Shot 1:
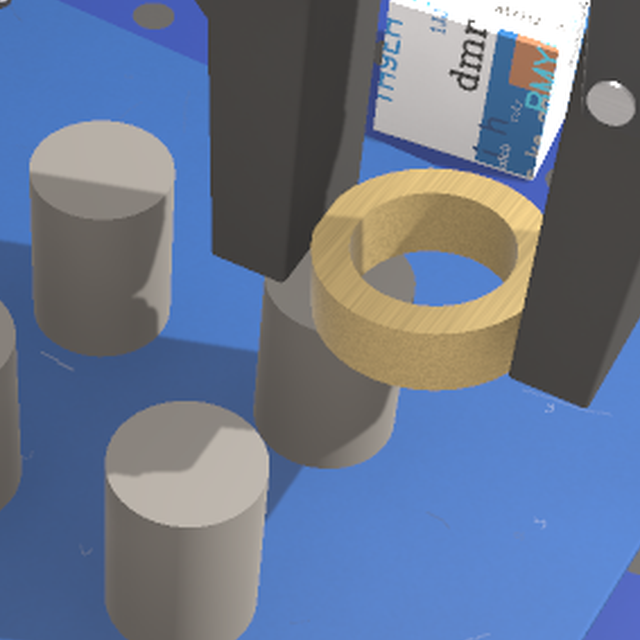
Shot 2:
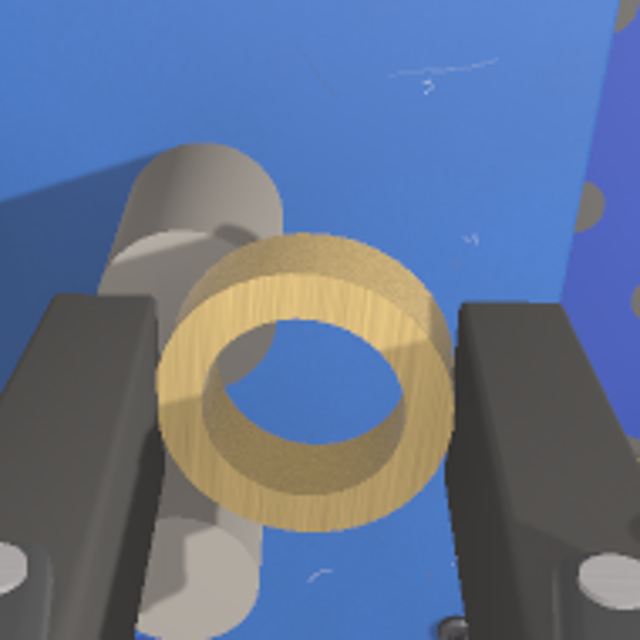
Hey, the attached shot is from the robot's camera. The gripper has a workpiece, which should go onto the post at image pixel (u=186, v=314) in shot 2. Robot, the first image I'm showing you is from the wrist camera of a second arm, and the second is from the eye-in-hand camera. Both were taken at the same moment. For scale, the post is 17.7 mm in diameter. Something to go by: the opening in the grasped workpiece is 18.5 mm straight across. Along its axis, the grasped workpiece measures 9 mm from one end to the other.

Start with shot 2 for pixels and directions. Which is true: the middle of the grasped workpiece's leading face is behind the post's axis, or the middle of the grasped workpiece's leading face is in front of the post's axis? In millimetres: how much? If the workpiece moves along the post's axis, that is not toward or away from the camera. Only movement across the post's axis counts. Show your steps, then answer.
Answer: Shot 2: leading end at (312, 363), post at (186, 314)
Shot 1: leading end at (431, 306), post at (340, 279)
Let g be the gap along the axis, d the offset away from shot 2's camera, and s the offset to the right in shot 2
s ≈ 12.6 mm
In shot 2 it looks 2.1 mm out along the axis: 0.46 g + 0.88 d - 0.1 s = 2.1
In shot 1 it looks -1.8 mm out along the axis: 0.7 g - 0.63 d - 0.32 s = -1.8
Solving: g = 4.5 mm, d = 1.5 mm
So: Behind, 1.5 mm

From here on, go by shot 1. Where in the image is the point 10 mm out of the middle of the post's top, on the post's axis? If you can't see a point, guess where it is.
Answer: (347, 217)

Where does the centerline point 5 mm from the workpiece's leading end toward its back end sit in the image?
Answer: (432, 274)

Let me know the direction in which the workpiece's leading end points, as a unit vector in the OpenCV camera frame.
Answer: [0.03, 0.69, 0.72]

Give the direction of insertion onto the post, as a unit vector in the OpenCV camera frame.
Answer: [-0.06, 0.66, 0.75]

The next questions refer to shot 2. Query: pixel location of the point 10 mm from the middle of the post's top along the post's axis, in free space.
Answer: (176, 364)

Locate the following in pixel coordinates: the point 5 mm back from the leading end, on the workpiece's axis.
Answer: (307, 389)

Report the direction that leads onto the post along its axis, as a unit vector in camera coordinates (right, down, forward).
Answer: [0.01, -0.54, 0.84]

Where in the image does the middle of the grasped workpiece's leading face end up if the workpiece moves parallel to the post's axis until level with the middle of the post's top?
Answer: (312, 341)

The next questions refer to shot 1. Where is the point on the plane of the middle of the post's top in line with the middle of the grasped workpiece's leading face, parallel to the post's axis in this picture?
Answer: (426, 333)

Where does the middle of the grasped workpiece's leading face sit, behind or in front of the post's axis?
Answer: In front

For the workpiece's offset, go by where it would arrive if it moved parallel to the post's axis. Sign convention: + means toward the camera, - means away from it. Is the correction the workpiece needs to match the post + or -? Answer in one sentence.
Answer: The correction is -.
